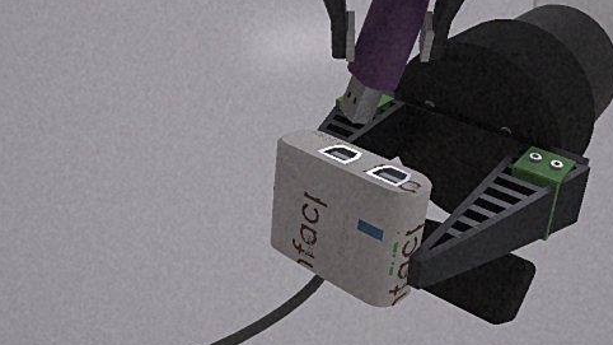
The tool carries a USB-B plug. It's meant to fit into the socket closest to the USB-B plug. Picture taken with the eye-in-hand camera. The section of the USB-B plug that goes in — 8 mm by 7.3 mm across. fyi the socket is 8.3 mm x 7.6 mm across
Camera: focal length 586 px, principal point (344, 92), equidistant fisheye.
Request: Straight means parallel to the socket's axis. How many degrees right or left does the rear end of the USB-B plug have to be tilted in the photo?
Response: 13° left.

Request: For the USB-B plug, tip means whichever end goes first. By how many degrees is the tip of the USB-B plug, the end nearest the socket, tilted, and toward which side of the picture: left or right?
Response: 13° to the left

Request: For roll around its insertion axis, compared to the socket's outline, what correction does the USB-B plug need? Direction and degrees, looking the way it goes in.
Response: Counterclockwise 22°

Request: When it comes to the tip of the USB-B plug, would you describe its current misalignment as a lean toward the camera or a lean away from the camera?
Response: Away

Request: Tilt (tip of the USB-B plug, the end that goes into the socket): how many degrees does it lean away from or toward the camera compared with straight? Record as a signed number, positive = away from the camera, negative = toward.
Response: 4°

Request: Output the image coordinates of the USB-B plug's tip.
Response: (355, 116)

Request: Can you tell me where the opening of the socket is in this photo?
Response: (341, 153)

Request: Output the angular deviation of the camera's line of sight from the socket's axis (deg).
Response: 67 deg

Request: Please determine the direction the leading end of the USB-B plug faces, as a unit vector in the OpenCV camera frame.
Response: [-0.33, 0.87, 0.36]

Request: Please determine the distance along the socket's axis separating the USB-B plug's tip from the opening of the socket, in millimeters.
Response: 11.4 mm

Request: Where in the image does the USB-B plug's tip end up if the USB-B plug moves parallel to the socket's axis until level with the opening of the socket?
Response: (351, 153)

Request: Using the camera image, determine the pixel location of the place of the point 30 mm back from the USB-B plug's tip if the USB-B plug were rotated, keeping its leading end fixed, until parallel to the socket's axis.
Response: (369, 12)

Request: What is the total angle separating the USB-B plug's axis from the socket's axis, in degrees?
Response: 14 deg
